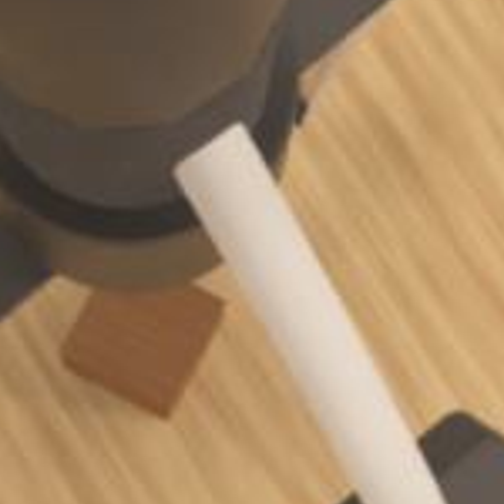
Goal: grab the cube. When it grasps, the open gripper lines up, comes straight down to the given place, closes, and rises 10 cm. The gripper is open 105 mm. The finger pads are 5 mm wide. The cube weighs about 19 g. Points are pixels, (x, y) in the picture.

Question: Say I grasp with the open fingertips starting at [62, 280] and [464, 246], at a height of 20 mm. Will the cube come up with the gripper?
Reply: No.
